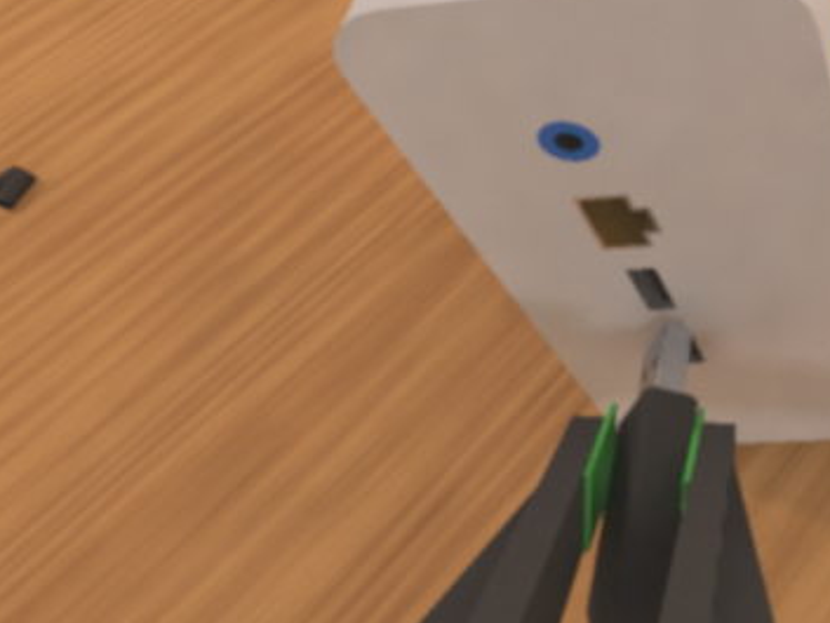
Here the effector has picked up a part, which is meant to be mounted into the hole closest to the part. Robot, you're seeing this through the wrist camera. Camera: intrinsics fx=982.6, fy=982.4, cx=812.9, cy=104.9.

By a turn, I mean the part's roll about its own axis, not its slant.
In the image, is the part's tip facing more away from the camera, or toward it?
away

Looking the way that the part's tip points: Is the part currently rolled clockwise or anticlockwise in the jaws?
clockwise

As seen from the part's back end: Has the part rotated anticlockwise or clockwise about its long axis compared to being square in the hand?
clockwise

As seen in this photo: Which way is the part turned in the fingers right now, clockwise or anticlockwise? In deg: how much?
22° clockwise
